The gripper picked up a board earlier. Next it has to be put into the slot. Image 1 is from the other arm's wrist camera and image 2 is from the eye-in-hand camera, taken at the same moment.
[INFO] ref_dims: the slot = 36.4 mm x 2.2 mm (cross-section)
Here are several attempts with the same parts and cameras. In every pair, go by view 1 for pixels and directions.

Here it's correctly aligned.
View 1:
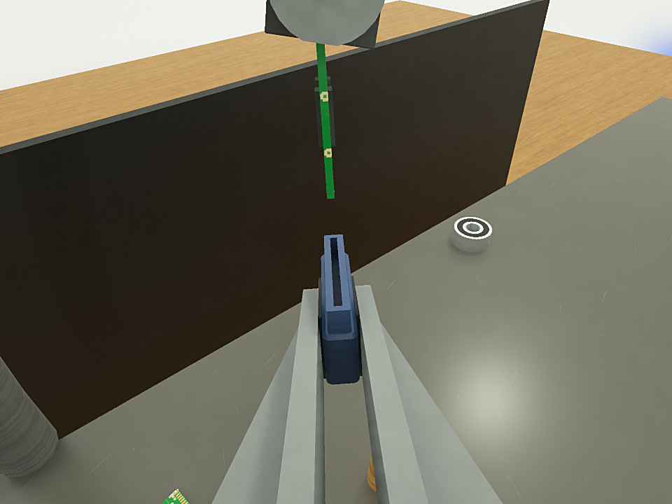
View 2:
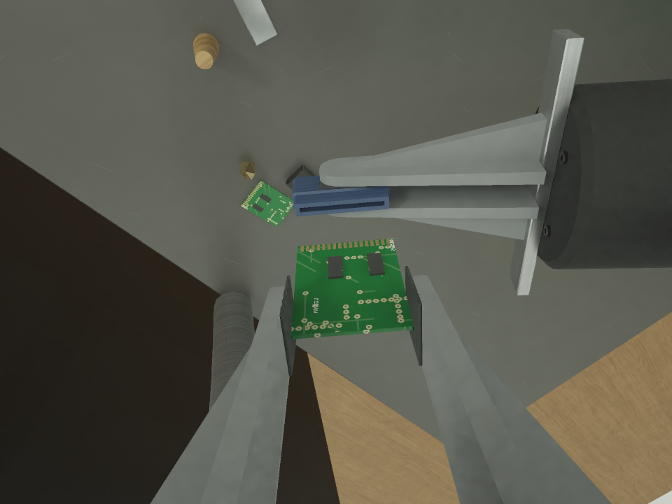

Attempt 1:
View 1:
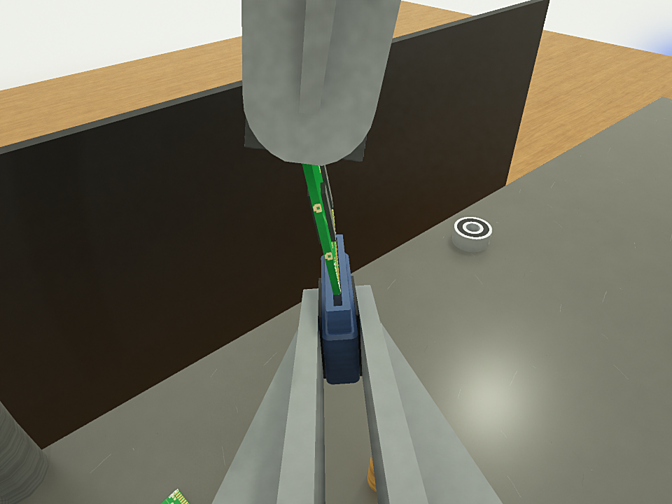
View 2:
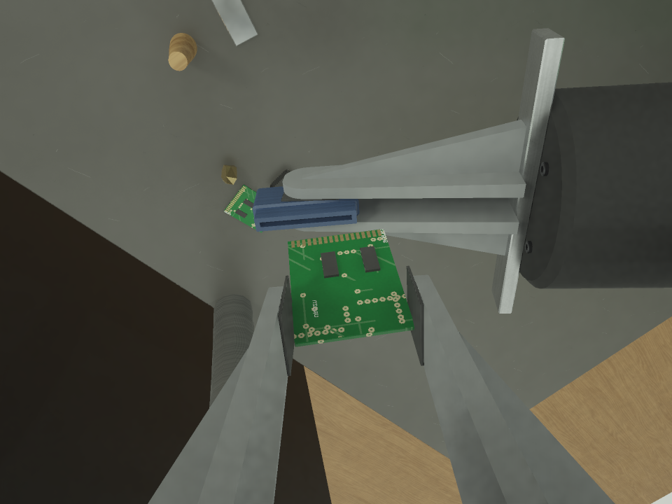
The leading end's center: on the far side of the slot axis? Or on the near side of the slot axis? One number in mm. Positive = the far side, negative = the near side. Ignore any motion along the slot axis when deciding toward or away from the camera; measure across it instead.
-11.6

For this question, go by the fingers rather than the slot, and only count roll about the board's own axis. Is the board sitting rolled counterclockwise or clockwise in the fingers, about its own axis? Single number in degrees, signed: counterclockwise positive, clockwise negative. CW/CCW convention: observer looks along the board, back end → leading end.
0

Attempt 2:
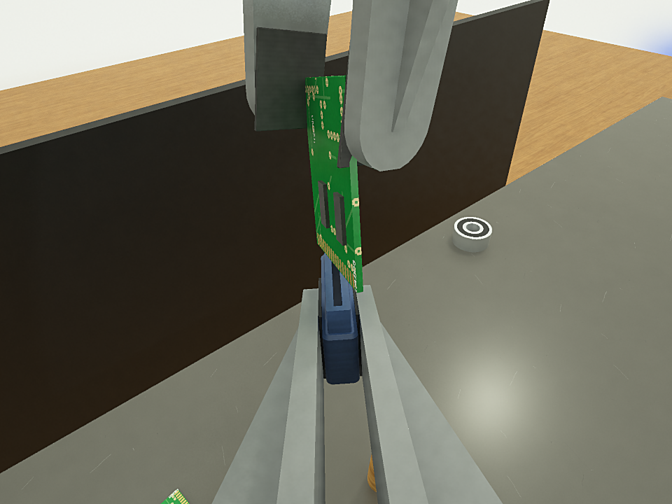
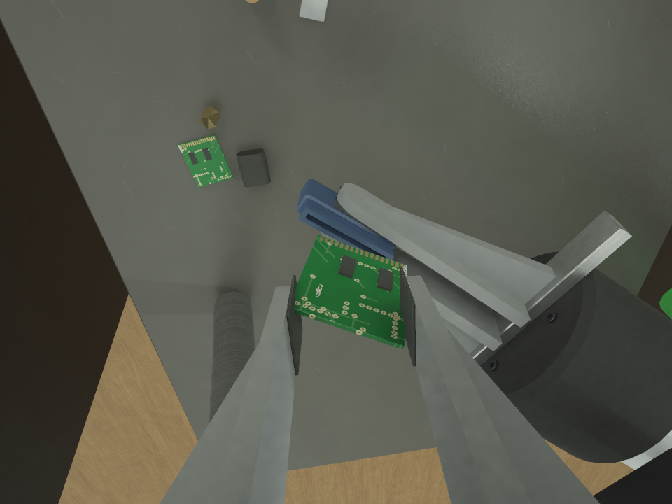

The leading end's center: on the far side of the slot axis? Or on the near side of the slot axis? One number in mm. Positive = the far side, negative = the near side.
-6.3

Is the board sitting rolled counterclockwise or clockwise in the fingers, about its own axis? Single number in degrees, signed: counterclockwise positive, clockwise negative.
-22
